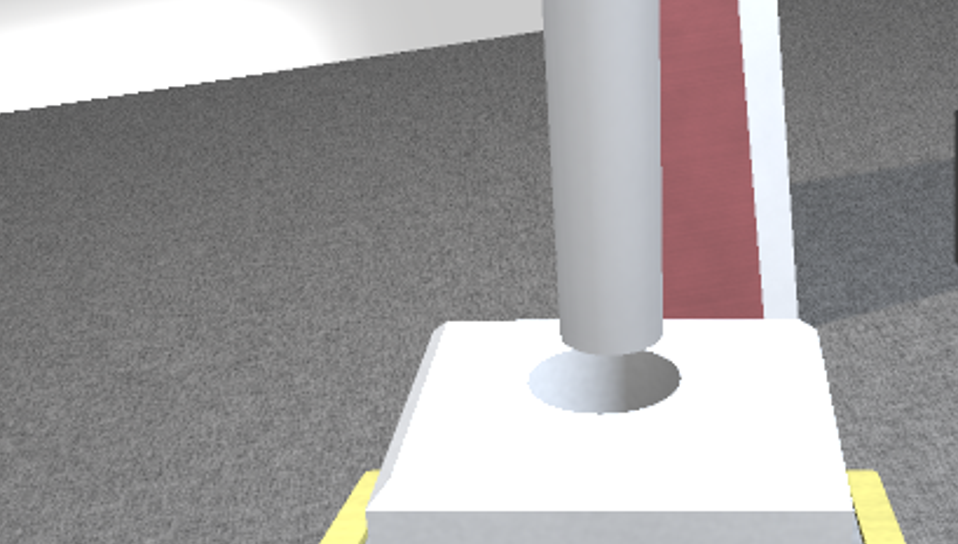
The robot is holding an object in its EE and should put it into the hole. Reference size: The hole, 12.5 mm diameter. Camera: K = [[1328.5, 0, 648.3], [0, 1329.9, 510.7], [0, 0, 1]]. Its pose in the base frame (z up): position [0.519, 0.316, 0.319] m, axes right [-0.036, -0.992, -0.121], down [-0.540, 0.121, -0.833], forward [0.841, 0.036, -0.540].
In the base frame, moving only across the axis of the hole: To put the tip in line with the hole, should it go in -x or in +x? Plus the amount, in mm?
+x, 6.8 mm
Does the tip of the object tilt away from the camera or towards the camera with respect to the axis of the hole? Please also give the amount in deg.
towards, 0.3 deg
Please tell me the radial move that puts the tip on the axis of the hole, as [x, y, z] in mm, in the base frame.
[6.8, 0.7, 0.0]
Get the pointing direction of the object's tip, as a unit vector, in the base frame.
[-0.02, 0.11, -0.99]
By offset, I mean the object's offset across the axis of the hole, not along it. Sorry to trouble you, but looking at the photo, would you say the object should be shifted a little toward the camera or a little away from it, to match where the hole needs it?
away
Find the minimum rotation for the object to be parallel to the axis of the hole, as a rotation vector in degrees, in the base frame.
[0, 0, 0]
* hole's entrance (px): (604, 378)
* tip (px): (611, 333)
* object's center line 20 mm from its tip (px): (602, 54)
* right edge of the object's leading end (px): (662, 331)
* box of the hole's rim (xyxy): [527, 345, 680, 414]
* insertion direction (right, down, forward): [0.01, 0.85, 0.53]
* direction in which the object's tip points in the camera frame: [0.02, 0.85, 0.53]
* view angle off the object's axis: 65.8 deg
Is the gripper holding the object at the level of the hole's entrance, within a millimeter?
no
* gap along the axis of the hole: 7.0 mm
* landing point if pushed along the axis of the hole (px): (614, 417)
